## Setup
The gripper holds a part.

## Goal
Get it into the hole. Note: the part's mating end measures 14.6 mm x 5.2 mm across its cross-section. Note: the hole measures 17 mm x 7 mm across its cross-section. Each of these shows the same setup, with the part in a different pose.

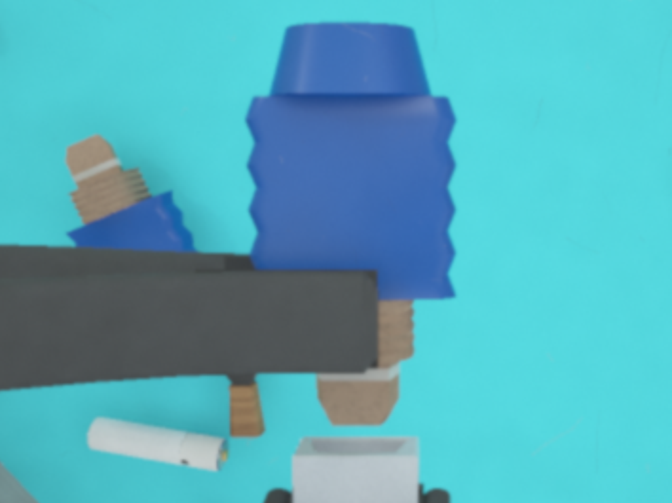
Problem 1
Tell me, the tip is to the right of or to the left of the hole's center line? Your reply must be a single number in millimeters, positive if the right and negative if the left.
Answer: 0
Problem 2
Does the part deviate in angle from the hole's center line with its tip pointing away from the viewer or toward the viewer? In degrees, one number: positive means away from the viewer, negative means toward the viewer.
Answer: 0
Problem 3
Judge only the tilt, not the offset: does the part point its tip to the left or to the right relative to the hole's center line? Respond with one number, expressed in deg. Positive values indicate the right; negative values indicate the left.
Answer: 0

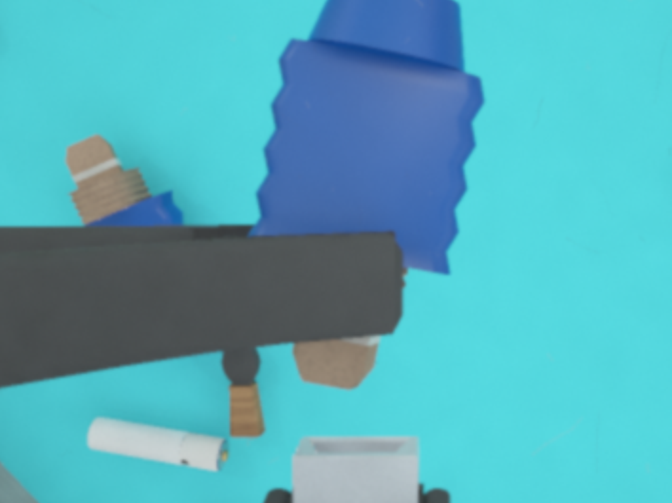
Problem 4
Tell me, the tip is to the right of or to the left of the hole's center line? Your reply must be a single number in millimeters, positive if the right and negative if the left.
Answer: -5
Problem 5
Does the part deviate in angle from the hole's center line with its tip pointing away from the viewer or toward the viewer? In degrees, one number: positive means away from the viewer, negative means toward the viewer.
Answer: -1
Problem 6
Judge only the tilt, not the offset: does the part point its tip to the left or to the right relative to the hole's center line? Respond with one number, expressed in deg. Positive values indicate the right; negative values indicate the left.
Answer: -11

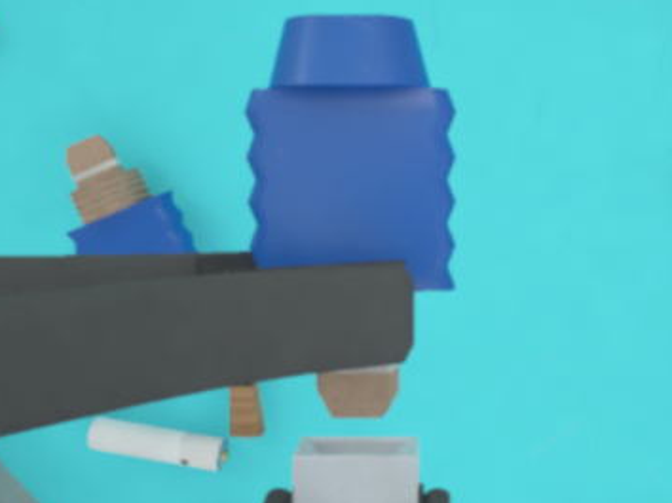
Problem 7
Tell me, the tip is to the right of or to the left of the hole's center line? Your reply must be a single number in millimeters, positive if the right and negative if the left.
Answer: 0
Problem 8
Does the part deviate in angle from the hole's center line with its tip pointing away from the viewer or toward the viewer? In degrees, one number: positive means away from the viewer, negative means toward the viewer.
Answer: 0
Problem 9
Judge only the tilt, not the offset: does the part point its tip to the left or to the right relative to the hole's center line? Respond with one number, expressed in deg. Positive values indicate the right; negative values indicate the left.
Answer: 0

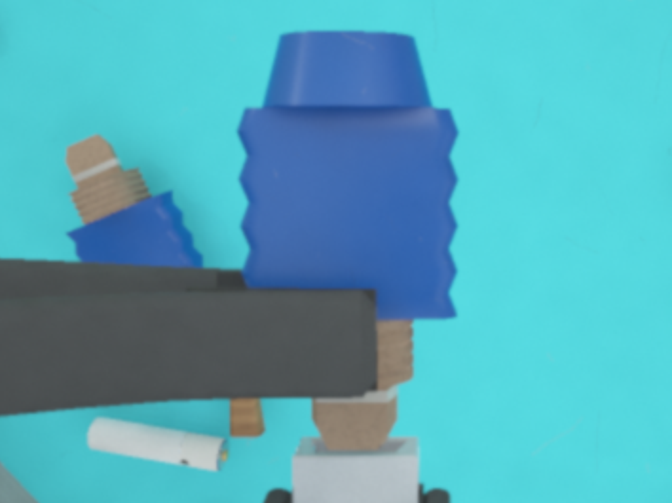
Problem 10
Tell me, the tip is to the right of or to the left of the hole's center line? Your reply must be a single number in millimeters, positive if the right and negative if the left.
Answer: -1
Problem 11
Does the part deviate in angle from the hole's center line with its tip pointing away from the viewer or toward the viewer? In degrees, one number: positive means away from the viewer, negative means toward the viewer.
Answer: +1
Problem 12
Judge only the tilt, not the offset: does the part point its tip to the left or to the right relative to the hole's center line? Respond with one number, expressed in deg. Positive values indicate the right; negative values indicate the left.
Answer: 0
